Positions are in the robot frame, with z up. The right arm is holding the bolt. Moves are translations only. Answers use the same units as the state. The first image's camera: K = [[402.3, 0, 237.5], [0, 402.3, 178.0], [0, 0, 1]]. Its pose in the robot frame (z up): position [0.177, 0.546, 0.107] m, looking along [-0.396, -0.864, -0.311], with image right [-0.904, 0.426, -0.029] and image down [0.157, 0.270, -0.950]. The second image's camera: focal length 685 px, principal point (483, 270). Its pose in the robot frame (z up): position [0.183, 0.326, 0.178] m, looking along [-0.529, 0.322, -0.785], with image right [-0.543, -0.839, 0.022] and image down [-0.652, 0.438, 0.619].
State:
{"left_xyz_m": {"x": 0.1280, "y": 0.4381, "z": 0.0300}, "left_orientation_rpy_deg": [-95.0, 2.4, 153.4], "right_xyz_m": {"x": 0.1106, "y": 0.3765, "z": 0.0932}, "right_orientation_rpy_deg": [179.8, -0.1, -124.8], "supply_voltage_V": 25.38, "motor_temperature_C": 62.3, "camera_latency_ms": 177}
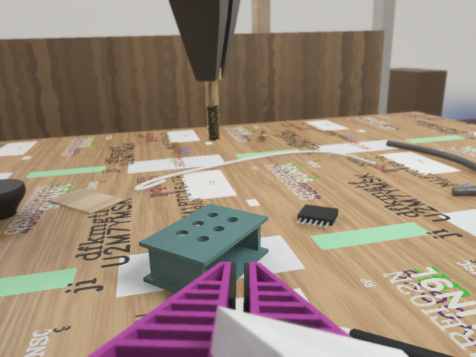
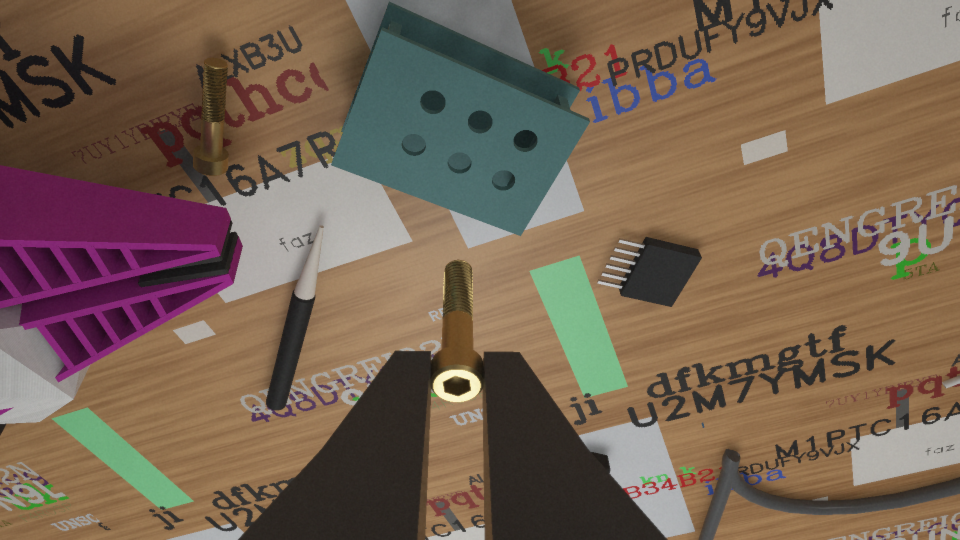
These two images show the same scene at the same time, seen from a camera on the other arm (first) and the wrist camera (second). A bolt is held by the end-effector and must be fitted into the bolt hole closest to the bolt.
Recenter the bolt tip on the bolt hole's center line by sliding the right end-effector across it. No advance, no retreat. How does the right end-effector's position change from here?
{"x": 0.0000, "y": -0.0001, "z": 0.0000}

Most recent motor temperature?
62.3 C
